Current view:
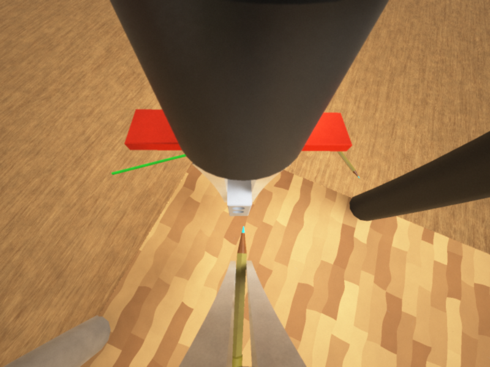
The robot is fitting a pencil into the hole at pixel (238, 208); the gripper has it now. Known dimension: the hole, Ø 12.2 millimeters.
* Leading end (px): [243, 226]
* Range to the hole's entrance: 16.2 cm
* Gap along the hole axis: 17.3 mm
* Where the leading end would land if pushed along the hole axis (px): [243, 207]

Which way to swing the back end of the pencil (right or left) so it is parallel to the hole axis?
Right

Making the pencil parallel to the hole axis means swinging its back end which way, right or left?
Right

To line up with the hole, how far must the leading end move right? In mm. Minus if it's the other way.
-4.4

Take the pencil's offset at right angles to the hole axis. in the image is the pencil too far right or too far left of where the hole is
too far right

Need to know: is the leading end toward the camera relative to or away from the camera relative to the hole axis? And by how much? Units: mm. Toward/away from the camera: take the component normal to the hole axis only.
Hard to tell from this view: probably between 17.0 mm toward and 0.0 mm. I'd look again from closer, or from another side.
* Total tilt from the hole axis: 4.7°
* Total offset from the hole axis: 6.1 mm
